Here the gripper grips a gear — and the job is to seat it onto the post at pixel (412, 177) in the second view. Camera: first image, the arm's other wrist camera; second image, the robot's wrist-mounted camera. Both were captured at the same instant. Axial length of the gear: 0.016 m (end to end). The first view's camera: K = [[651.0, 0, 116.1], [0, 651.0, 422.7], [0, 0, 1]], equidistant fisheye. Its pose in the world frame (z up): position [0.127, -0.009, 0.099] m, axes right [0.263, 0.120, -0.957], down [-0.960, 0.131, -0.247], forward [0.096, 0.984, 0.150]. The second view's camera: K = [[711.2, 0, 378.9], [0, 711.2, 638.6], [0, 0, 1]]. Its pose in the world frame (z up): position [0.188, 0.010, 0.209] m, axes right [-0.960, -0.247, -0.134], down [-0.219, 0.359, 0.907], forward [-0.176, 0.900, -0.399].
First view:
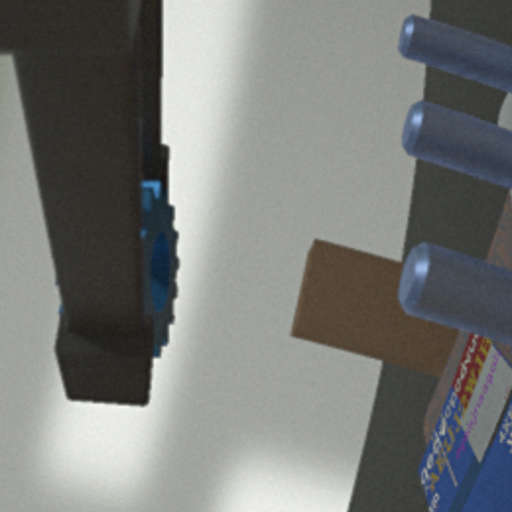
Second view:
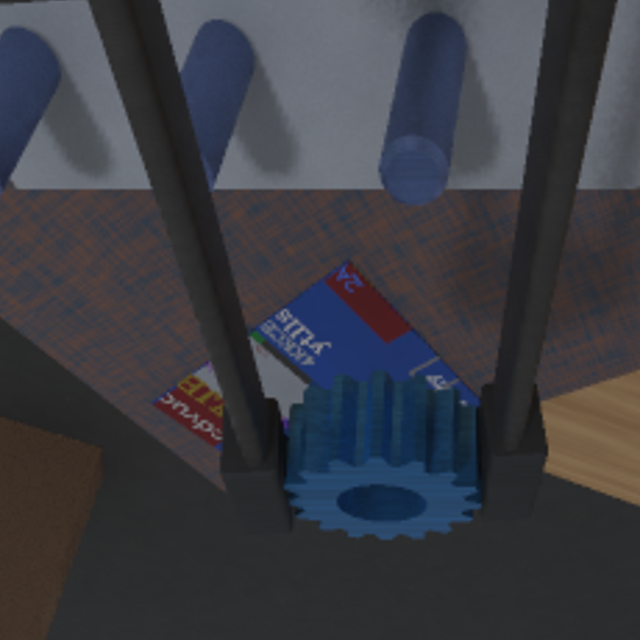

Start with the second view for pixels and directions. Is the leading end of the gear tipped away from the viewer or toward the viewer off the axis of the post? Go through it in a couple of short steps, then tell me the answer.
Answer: If it were straight, the gear would be seen about 50° from end-on
It's seen about 60° from end-on
Its back end leans 60 - 50 = 10° away from the viewer, so its leading end points toward the viewer
Answer: Toward
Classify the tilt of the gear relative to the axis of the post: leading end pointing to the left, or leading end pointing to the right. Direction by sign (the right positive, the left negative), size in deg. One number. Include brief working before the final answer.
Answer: Leading end at (385, 427)
10 mm back along its center line: (383, 475)
If it were straight, that would be at (378, 469)
The difference has a component of 5.9 px to the right
At about 5.34 px/mm, that's 5.9 / 5.34 = 1.1 mm
Its back end leans asin(1.1 / 10) = 6° that way, so its leading end points to the left
Answer: -6
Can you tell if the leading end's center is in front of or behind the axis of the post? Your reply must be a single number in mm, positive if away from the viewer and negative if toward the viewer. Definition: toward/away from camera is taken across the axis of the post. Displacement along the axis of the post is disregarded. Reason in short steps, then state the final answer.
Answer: The second view: leading end at (385, 427), post at (412, 177)
The first view: leading end at (160, 271), post at (407, 275)
Let g be the gap along the axis, d the offset away from the second view's camera, and s the offset to the right in the second view
s ≈ 2.9 mm
In the second view it looks 40.2 mm out along the axis: 0.55 g + 0.83 d - 0.01 s = 40.2
In the first view it looks 48.5 mm out along the axis: 0.97 g + 0.19 d - 0.12 s = 48.5
Solving: g = 47.0 mm, d = 17.4 mm
Answer: 17.4
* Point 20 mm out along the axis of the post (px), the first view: (304, 247)
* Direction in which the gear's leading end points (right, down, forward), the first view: [0.95, 0.09, -0.29]
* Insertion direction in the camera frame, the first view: [0.96, 0.25, -0.15]
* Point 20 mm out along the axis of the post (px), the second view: (400, 248)
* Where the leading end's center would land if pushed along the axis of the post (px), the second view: (413, 258)
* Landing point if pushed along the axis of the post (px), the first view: (379, 326)
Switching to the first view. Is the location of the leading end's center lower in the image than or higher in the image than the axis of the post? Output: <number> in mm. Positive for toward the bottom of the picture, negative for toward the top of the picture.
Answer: 11.1
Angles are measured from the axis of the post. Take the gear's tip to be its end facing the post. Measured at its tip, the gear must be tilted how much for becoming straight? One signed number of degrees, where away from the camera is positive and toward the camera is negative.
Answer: +6°
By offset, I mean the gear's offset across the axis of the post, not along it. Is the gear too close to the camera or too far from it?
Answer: Too far
